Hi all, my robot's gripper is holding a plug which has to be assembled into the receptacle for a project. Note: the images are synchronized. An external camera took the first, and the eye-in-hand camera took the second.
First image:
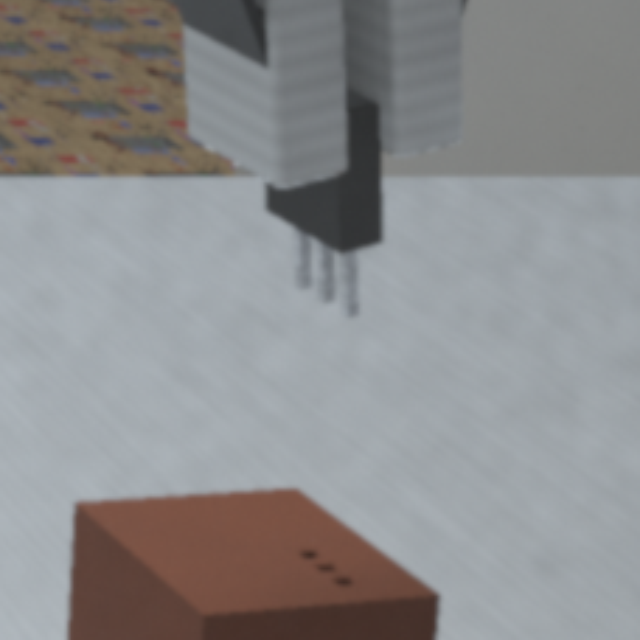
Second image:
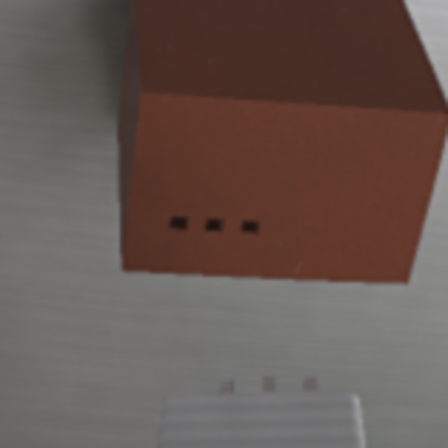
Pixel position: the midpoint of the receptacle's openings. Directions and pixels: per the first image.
x=327, y=567
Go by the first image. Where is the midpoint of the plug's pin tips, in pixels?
x=326, y=300
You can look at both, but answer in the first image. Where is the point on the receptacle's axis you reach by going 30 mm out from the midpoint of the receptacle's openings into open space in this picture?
x=346, y=328
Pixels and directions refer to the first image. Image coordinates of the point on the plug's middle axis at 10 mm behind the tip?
x=323, y=222
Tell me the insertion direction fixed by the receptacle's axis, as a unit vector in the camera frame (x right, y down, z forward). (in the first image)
[-0.10, 0.95, 0.29]
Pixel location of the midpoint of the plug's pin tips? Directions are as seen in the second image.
x=268, y=382
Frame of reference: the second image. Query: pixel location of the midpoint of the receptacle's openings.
x=213, y=226
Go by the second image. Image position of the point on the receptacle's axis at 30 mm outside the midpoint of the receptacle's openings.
x=232, y=372
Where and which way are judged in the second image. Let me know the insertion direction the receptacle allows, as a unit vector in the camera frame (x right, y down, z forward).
[-0.10, -0.49, 0.86]
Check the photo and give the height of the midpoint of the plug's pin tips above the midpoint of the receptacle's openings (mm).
32.4 mm
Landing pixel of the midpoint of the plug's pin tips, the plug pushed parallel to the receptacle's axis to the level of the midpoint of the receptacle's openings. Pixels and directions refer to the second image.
x=243, y=223
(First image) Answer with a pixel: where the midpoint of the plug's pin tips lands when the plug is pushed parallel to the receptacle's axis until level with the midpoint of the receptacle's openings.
x=307, y=557
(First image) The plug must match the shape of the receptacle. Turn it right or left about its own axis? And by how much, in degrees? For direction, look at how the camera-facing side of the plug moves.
Left, 8.8°
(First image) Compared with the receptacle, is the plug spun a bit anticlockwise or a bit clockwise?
anticlockwise
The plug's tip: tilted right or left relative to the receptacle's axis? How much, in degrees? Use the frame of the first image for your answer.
Right, 5.7°
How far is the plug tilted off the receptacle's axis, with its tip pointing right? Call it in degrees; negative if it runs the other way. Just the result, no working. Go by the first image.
5.7
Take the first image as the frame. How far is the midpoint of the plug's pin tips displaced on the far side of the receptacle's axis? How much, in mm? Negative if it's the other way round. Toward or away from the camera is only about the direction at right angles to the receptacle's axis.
3.4
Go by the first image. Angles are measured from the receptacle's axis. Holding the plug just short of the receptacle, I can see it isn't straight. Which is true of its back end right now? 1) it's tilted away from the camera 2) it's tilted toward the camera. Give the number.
2
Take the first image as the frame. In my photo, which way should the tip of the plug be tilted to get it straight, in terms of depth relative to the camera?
Toward the camera
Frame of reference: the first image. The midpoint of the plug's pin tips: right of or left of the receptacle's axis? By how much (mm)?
Left, 2.5 mm
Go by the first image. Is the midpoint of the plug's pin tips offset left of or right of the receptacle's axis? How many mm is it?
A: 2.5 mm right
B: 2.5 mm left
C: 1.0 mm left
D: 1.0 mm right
B
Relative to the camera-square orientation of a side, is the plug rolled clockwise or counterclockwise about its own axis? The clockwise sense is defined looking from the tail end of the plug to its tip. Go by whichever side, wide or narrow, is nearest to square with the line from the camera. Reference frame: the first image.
Counterclockwise
